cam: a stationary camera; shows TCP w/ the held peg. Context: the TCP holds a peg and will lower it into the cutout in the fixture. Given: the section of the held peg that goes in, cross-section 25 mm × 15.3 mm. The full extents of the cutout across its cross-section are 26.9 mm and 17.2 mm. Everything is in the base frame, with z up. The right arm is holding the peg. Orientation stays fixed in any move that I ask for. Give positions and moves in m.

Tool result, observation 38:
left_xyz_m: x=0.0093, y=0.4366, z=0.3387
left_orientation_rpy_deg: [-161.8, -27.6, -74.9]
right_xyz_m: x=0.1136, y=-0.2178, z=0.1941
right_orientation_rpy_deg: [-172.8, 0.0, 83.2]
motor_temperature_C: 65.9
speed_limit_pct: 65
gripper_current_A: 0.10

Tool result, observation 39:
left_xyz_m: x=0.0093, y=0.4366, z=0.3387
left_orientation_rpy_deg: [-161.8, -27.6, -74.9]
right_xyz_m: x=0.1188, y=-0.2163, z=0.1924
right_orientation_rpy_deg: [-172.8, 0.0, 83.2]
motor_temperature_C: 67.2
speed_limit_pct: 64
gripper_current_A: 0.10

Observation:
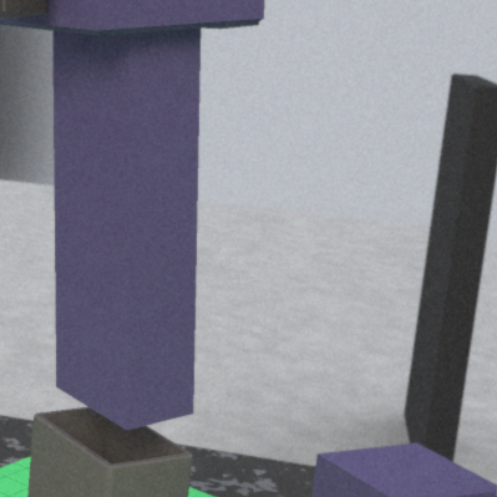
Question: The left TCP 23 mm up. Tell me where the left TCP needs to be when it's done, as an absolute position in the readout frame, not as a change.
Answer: x=0.0093, y=0.4366, z=0.3617
